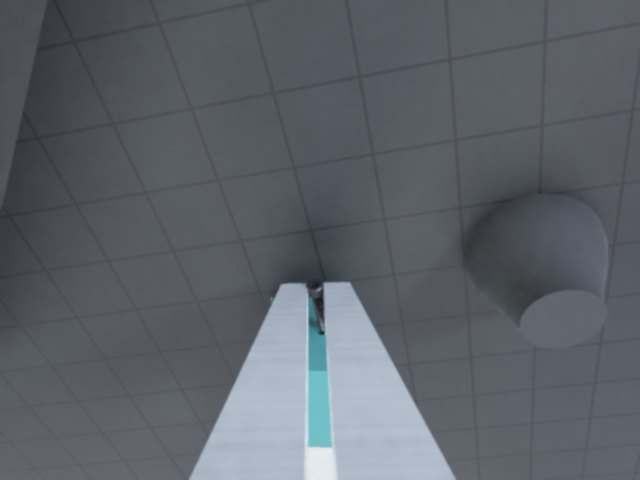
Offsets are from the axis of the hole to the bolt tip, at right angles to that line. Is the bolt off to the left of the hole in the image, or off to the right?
It's off to the right.

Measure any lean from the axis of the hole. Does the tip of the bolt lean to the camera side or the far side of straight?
It leans to the far side, by 5°.

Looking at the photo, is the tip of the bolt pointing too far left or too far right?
It's pointing too far right.

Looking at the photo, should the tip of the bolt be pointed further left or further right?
It should be pointed further left.
